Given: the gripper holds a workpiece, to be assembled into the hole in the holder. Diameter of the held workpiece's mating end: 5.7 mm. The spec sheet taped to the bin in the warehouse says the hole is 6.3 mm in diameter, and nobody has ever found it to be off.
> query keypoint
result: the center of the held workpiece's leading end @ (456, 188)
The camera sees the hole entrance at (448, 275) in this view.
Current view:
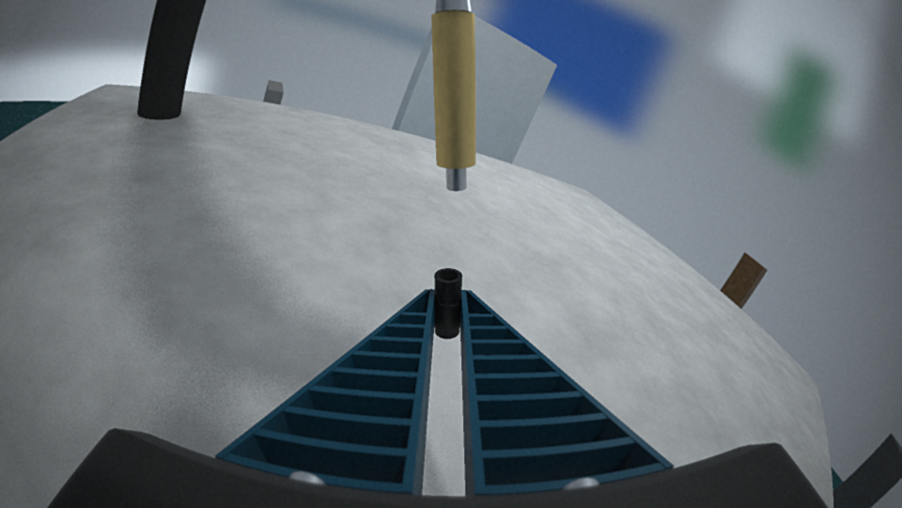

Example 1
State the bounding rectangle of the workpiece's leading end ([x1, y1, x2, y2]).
[446, 184, 466, 191]

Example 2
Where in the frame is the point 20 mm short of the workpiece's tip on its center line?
(455, 117)

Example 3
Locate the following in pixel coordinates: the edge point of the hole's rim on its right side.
(458, 275)

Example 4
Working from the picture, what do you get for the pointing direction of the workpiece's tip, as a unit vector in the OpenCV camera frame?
[0.02, 0.87, 0.50]

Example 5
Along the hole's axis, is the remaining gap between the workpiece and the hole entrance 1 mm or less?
no

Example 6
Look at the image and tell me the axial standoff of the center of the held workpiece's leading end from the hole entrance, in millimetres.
28.8 mm

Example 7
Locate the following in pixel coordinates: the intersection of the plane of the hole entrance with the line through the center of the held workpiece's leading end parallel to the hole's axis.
(453, 276)

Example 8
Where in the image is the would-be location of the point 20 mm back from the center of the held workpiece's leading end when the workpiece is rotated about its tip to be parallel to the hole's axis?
(458, 116)

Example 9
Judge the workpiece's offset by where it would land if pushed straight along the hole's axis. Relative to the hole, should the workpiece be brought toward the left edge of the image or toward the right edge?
It should be brought toward the left edge.

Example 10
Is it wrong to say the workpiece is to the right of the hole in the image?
No

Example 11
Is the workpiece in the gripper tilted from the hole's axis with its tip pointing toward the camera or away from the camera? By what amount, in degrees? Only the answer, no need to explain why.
away, 1.9 degrees

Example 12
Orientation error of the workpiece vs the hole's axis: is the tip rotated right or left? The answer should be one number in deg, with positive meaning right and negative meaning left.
2.5

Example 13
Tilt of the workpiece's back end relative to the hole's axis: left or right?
left

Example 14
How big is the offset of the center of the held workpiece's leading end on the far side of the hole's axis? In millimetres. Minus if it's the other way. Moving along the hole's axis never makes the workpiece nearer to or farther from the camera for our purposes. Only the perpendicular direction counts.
-0.4
